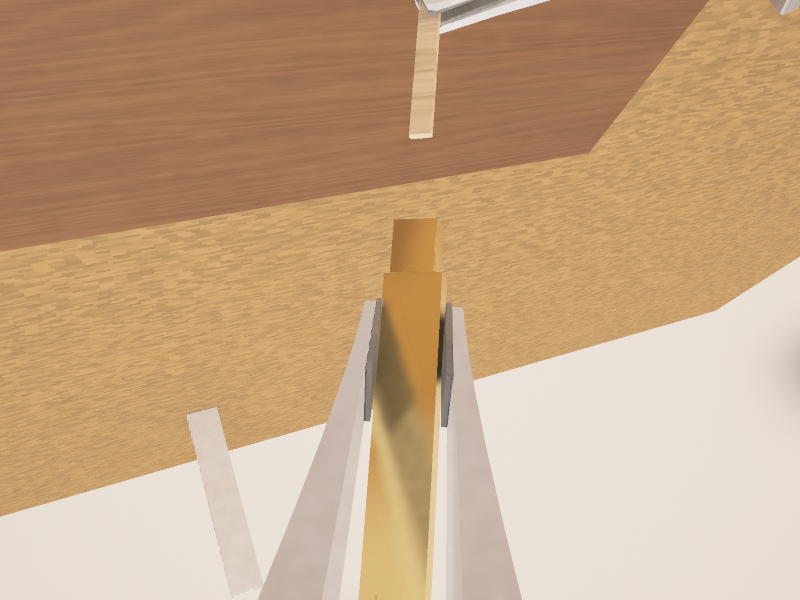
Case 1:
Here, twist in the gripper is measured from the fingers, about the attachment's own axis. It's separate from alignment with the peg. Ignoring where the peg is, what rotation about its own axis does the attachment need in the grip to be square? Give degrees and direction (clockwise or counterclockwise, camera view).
14° clockwise

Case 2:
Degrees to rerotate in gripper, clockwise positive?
+14°

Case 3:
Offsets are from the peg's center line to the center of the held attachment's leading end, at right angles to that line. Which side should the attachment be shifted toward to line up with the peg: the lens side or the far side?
the lens side

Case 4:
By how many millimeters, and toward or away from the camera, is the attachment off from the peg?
3.6 mm away from the camera.

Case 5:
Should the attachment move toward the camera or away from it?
toward

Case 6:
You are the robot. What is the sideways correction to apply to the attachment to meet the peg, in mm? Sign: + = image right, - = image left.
-1.0 mm

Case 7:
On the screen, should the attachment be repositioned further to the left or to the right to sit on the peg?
It should be repositioned further to the left.

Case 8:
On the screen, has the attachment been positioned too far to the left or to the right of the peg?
It has been positioned too far to the right.
